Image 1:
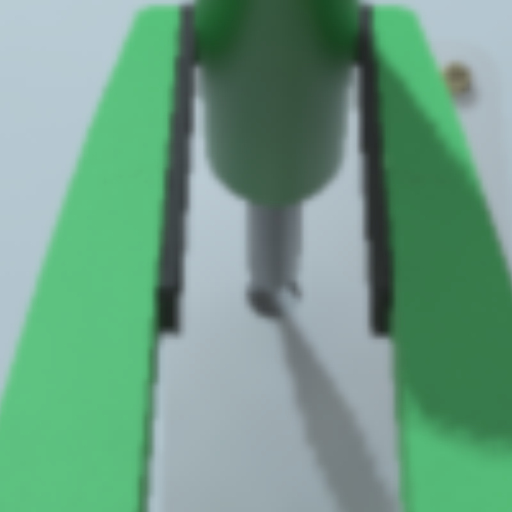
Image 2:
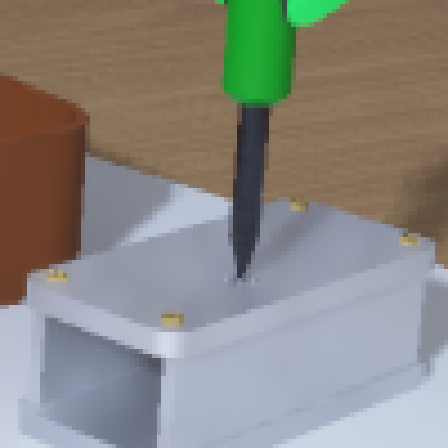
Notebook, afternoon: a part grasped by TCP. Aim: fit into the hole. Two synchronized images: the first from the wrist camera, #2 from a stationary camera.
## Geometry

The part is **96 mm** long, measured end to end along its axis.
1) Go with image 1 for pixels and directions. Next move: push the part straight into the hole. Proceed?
Yes. It's lined up and straight, so guide it straight in.
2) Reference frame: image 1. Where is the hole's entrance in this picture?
[273, 294]
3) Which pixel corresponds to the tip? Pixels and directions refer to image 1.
[273, 293]
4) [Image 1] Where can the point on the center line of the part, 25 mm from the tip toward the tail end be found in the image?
[274, 200]
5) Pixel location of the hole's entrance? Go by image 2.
[241, 279]
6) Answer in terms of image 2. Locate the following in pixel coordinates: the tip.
[241, 279]
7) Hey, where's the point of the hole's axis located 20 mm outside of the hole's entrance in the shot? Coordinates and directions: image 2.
[249, 180]
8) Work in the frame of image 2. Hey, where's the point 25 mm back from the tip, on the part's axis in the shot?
[251, 154]
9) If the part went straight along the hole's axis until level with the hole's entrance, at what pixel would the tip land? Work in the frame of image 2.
[240, 280]
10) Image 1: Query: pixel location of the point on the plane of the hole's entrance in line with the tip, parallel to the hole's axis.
[273, 293]
